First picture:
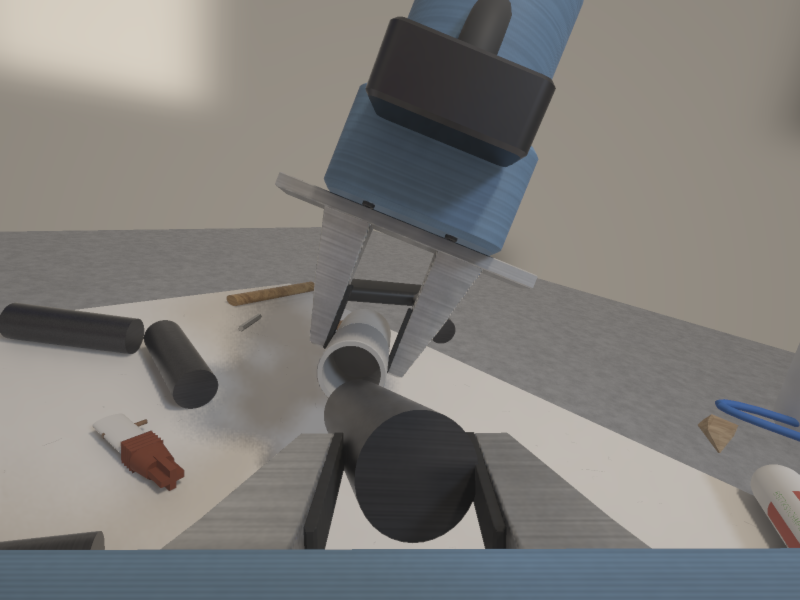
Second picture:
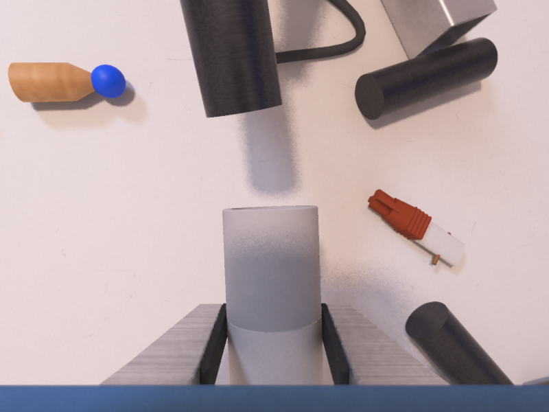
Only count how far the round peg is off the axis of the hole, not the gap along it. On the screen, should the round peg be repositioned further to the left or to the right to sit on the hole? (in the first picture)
It should be repositioned further to the left.

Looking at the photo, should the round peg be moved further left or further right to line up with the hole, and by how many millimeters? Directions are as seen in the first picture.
Further left, 5.8 mm

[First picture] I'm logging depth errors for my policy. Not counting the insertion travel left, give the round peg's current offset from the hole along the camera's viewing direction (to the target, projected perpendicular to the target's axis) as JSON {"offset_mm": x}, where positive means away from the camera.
{"offset_mm": 2.3}

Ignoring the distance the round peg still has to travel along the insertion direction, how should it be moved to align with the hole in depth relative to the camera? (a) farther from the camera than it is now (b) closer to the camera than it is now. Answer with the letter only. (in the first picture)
b

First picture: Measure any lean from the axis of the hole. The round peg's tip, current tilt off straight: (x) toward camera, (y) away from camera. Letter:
y

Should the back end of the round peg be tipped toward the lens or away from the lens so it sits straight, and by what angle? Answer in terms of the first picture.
Away from the lens, 18°

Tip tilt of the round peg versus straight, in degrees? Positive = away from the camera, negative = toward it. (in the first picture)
+18°

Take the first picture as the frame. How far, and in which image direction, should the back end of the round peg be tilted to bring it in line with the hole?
9° to the left

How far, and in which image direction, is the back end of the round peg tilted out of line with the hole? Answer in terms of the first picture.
9° to the right
